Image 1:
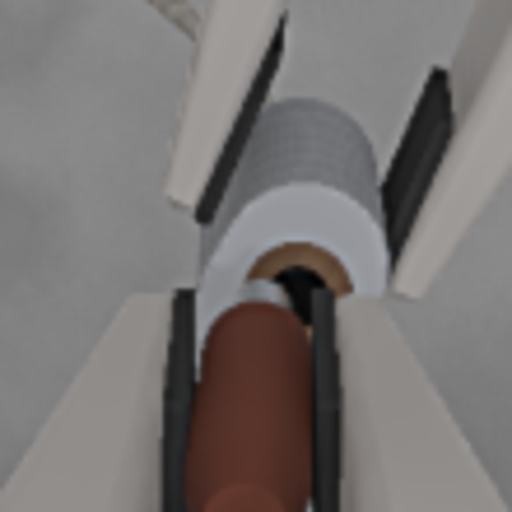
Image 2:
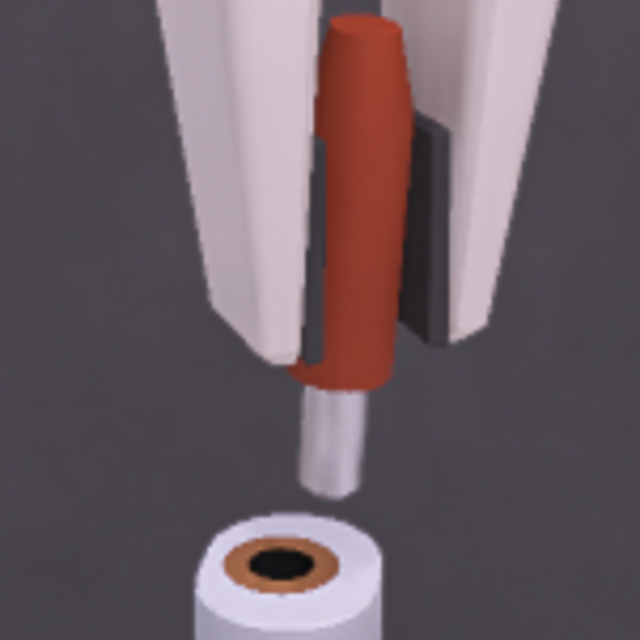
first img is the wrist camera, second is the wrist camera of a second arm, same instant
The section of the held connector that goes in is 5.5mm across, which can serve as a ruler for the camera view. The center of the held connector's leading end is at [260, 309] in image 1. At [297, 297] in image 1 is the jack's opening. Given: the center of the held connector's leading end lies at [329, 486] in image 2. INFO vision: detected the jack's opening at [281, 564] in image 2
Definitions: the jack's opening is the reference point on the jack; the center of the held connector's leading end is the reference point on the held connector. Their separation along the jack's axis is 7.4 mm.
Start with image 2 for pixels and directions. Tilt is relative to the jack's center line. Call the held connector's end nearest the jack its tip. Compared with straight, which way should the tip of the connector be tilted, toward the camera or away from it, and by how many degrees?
Toward the camera, 5°
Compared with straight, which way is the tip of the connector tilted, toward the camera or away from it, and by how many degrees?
Away from the camera, 5°
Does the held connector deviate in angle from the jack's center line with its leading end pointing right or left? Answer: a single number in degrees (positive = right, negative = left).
-4
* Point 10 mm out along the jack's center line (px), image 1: [299, 352]
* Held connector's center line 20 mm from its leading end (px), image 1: [253, 403]
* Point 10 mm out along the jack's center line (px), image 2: [282, 451]
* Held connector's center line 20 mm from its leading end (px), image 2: [346, 265]
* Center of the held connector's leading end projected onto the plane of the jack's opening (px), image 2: [328, 570]
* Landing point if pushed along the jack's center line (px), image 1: [260, 270]
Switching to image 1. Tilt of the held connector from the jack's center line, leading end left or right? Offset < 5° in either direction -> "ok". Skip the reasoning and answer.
ok
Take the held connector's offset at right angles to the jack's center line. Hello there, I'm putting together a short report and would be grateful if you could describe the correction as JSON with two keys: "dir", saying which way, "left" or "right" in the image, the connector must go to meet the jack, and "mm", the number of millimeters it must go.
{"dir": "right", "mm": 3}
